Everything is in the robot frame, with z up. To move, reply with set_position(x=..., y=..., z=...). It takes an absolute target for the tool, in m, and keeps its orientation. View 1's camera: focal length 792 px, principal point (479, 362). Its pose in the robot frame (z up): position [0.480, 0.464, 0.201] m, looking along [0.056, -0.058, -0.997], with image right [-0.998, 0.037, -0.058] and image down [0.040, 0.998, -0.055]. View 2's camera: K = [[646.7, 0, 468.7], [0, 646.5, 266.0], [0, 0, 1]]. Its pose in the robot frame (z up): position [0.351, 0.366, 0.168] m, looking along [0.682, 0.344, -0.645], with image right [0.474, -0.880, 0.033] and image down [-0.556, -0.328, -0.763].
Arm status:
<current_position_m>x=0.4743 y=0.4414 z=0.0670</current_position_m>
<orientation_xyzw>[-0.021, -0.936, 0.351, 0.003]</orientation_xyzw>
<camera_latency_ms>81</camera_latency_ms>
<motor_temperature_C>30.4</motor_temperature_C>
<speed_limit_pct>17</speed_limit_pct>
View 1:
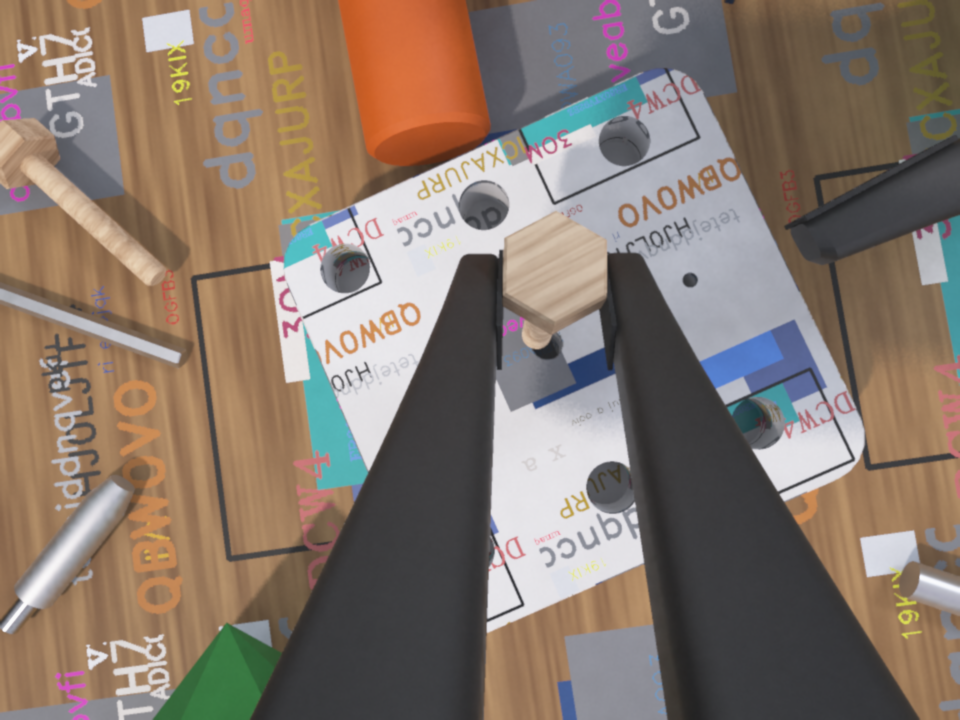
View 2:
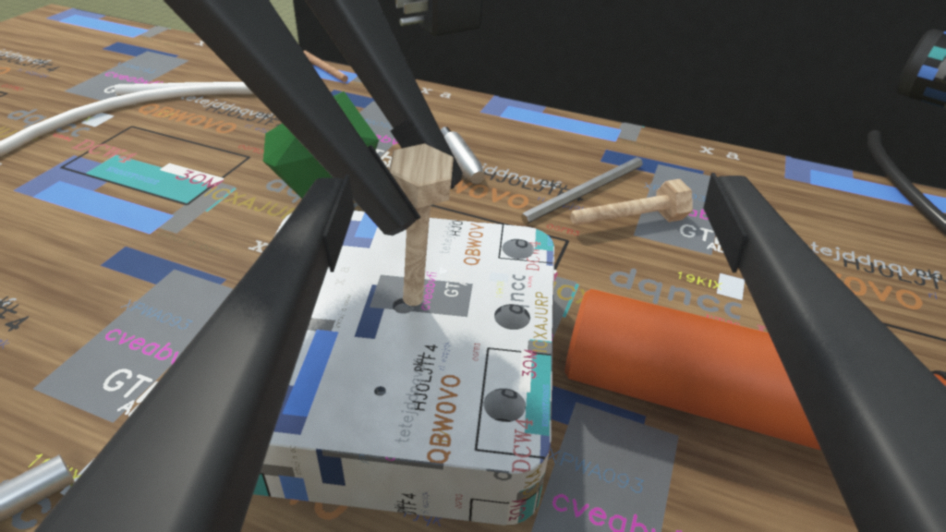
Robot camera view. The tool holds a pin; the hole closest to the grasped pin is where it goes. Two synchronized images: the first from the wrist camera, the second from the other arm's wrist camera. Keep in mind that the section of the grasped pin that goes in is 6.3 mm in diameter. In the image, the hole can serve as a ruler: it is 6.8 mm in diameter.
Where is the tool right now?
x=0.4743 y=0.4414 z=0.0670

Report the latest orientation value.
[-0.021, -0.936, 0.351, 0.003]

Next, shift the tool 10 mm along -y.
set_position(x=0.4743, y=0.4314, z=0.0670)
